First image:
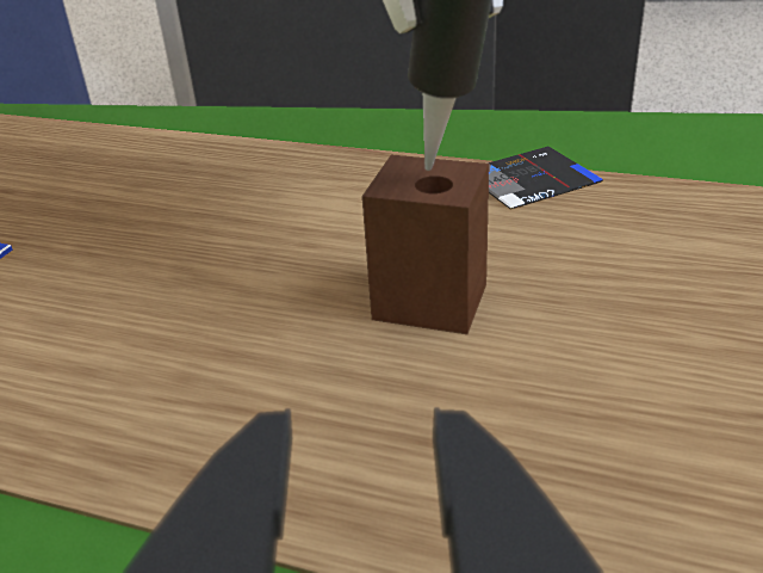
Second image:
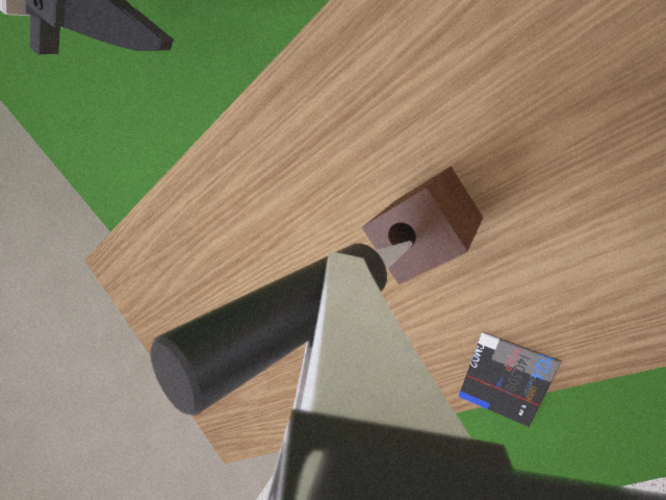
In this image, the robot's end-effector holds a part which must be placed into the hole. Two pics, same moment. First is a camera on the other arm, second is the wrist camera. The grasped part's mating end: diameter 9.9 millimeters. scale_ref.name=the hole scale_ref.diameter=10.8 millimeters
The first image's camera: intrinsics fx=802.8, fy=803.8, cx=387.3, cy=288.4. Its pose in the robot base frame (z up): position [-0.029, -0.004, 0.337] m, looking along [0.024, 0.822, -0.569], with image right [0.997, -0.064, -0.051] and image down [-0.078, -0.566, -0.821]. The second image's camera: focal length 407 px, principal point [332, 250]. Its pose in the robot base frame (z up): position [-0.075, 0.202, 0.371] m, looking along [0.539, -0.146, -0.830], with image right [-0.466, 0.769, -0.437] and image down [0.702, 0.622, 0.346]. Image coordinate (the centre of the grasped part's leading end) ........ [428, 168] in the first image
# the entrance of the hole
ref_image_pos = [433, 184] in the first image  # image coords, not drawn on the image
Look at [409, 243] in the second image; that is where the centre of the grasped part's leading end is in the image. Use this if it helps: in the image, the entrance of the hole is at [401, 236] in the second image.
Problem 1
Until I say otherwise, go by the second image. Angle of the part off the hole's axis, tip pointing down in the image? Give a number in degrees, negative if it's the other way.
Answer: 0
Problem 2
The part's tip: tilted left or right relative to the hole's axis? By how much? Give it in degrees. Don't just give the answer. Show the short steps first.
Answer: Tip at [409, 243]
50 mm back along its center line: [318, 295]
If it were straight, that would be at [356, 307]
The difference has a component of 41.3 px left
At about 3.46 px/mm, that's 41.3 / 3.46 = 11.9 mm
Its back end leans asin(11.9 / 50) = 14° that way, so its tip points right
=> Right, 14°
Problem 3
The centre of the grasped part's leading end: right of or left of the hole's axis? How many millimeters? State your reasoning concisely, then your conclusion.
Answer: Tip at [409, 243], hole at [401, 236]
Gap along the axis ≈ 3.2 mm
Pushed straight in, it lands at [412, 240]
Its miss has a component of 10.8 px right
Scale that way ≈ 2.66 px/mm
Offset = 10.8 / 2.66 = 4.1 mm
=> Right, 4.1 mm
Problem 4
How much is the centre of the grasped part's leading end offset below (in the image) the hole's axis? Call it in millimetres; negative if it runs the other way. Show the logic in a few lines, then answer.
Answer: Tip at [409, 243], hole at [401, 236]
Gap along the axis ≈ 3.2 mm
Pushed straight in, it lands at [412, 240]
Its miss has a component of 3.0 px down in the image
Scale that way ≈ 2.53 px/mm
Offset = 3.0 / 2.53 = 1.2 mm
=> +1.2
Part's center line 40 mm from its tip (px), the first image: [448, 38]
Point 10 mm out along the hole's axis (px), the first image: [433, 151]
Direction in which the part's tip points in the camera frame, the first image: [-0.09, 0.69, 0.72]
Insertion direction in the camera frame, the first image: [0.05, 0.82, 0.57]
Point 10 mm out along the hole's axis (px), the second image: [393, 245]
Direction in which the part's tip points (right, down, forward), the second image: [0.64, -0.30, 0.71]
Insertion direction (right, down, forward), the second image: [0.44, -0.35, 0.83]
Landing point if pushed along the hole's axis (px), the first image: [428, 178]
